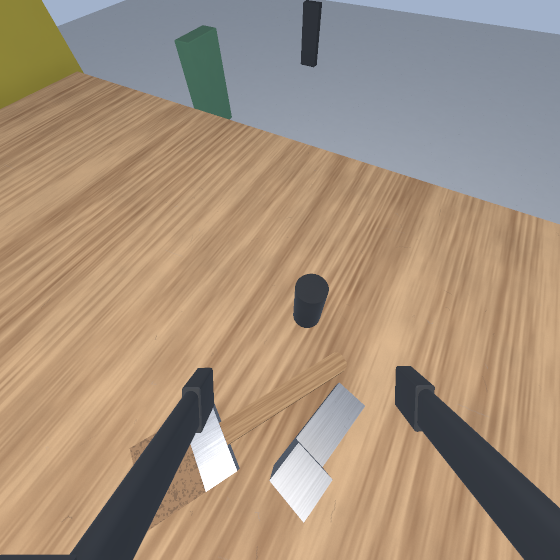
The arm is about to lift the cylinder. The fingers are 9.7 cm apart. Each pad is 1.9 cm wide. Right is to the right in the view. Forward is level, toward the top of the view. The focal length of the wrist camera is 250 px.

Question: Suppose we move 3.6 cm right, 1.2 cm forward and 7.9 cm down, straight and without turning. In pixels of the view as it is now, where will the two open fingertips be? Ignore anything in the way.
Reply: [282, 382] and [399, 381]

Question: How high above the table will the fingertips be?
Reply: 3.2 cm

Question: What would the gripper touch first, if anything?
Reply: Nothing

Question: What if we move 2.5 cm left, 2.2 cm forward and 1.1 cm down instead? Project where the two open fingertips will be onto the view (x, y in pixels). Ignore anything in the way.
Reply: [183, 350] and [339, 348]

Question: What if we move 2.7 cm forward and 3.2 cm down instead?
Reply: [230, 351] and [368, 349]

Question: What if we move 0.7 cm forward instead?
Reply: [215, 374] and [392, 372]

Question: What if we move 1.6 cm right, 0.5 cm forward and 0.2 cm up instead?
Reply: [242, 376] and [423, 374]
